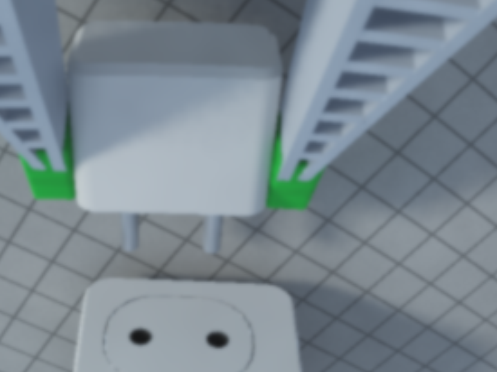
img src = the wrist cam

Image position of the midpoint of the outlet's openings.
[179, 338]
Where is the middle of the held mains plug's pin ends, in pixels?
[170, 247]
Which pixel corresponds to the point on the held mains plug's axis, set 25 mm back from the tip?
[172, 160]
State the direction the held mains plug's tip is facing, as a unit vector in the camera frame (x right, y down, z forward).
[-0.04, 0.63, 0.77]
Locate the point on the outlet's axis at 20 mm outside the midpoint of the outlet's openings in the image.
[182, 279]
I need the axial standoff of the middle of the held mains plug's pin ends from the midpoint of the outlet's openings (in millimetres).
21.7
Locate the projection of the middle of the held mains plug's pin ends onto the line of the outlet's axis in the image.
[183, 273]
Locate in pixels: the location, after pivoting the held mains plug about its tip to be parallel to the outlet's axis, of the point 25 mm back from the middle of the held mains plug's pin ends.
[174, 158]
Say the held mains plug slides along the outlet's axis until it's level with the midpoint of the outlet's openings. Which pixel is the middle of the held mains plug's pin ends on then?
[167, 312]
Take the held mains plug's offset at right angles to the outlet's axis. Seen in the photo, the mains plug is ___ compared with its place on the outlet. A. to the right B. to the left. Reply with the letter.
B
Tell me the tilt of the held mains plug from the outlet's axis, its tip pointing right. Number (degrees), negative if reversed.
1
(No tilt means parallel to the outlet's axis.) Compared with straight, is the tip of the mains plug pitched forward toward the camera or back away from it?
The tip is pitched back away from the camera.
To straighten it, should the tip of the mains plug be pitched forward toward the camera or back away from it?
The tip should be pitched forward toward the camera.
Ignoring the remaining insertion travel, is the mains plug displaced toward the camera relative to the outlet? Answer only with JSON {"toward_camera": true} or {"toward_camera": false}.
{"toward_camera": false}
